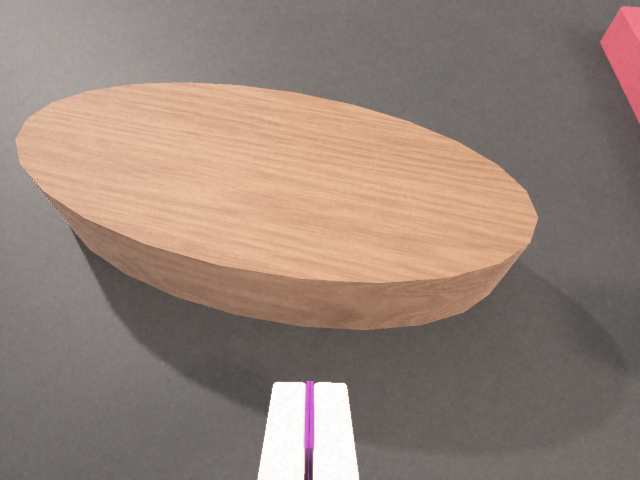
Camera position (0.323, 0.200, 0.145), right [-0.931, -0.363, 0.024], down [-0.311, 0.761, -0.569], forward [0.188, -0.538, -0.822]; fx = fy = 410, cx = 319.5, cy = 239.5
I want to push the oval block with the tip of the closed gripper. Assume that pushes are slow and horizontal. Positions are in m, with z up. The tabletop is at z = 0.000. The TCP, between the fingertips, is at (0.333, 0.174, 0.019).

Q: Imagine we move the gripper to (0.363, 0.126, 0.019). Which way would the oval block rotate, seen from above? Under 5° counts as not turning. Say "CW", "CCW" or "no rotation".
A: no rotation

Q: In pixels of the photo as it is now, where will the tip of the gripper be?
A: (283, 248)

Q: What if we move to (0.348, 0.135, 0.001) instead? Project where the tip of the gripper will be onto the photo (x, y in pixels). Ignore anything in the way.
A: (310, 304)
